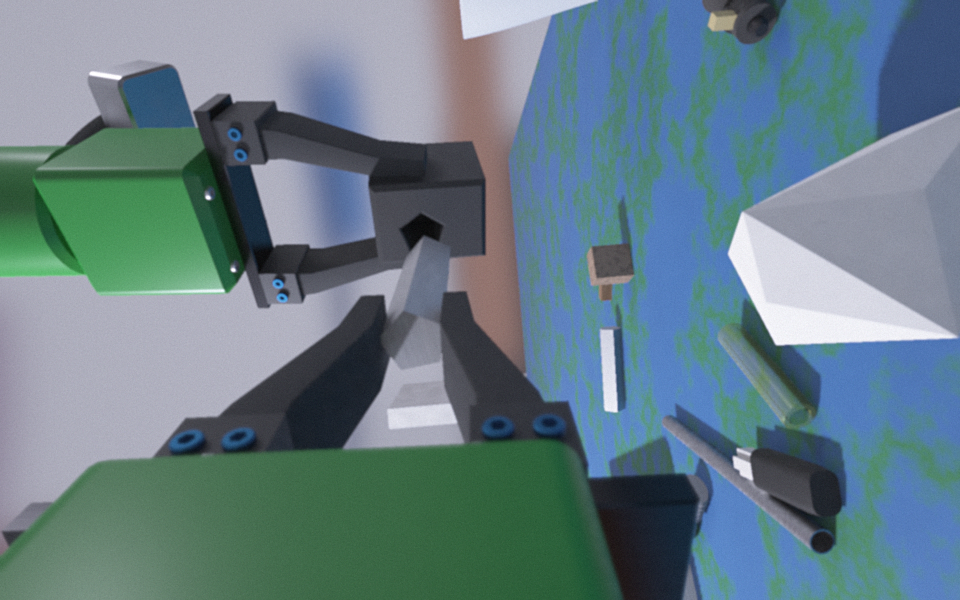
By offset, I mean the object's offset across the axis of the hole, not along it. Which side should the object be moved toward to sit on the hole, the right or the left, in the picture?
left
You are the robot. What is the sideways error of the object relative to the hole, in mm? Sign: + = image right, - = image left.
+1.9 mm
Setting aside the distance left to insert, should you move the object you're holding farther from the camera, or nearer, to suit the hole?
Nearer
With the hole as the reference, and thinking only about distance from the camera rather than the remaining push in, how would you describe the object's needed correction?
Closer to the camera
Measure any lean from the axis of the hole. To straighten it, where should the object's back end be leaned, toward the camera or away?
It should be leaned away from the camera.
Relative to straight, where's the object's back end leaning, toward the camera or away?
It's leaning toward the camera.
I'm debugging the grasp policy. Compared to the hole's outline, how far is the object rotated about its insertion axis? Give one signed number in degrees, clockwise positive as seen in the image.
-11.3°
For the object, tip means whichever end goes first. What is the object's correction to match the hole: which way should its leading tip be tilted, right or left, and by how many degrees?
Left, 5.8 degrees
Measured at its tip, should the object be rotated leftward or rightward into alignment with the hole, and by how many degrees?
Leftward, 5.8°
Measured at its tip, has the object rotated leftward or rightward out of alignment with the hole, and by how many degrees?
Rightward, 5.8°
